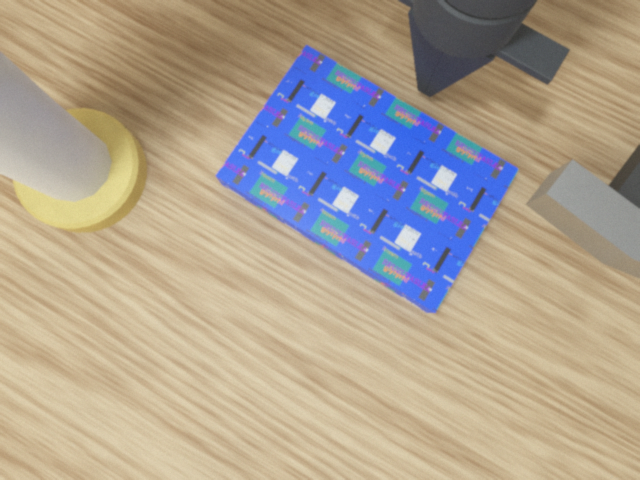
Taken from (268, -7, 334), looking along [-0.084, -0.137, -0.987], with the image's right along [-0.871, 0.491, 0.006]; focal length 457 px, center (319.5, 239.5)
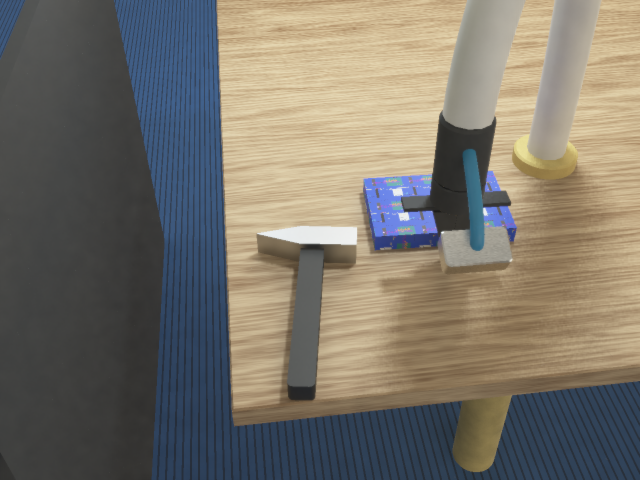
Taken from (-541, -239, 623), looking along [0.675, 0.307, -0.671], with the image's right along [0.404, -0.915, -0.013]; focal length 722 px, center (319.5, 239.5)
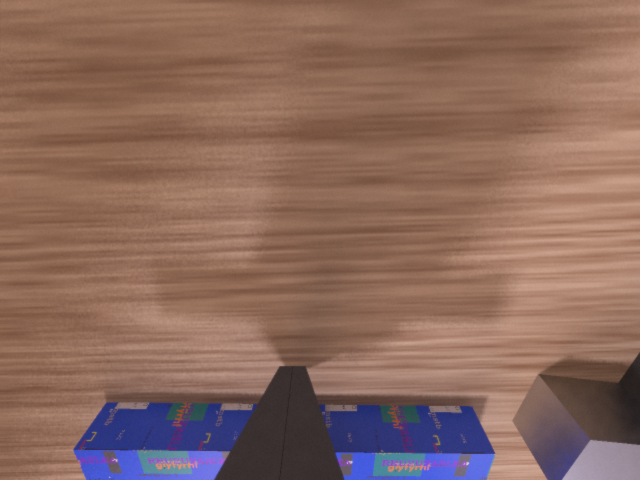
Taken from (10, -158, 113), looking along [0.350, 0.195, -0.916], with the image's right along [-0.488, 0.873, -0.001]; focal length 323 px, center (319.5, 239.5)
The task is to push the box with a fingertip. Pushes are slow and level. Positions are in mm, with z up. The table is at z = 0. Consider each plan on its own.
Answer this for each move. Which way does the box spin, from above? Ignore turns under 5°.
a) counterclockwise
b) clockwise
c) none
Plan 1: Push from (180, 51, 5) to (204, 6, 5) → b
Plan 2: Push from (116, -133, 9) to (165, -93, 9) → c
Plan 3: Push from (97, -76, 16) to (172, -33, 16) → b
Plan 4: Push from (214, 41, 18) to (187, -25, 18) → a
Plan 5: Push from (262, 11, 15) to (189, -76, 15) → c
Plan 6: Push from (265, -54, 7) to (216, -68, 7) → c
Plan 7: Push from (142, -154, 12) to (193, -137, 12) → a
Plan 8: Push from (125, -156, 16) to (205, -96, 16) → a
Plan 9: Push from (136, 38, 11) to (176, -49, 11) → c
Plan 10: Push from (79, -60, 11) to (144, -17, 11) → b
